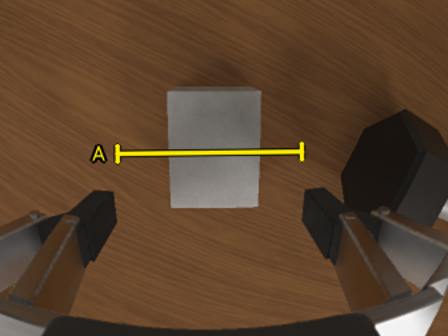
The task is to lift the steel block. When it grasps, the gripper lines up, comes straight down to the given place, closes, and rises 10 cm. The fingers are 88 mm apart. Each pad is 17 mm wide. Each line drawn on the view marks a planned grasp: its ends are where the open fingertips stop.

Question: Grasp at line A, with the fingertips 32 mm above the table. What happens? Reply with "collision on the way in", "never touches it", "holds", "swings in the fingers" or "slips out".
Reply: holds
